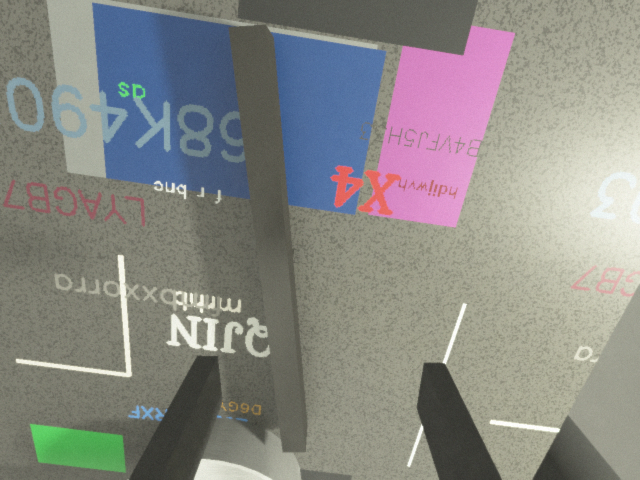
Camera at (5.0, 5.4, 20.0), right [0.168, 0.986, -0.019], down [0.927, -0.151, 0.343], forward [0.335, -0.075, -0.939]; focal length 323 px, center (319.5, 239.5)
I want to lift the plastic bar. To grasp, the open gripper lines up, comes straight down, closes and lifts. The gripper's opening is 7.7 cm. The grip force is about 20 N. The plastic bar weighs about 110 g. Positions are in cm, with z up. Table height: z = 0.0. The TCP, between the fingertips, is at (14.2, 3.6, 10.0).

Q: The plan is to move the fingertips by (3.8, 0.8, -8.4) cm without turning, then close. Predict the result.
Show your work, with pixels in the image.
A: Open fingertips: (286, 327) and (401, 330)
Their height above the table: 1.7 cm
Way in: a finger hits the plastic bar at (275, 322).
Answer: A finger hits the plastic bar on the way in.
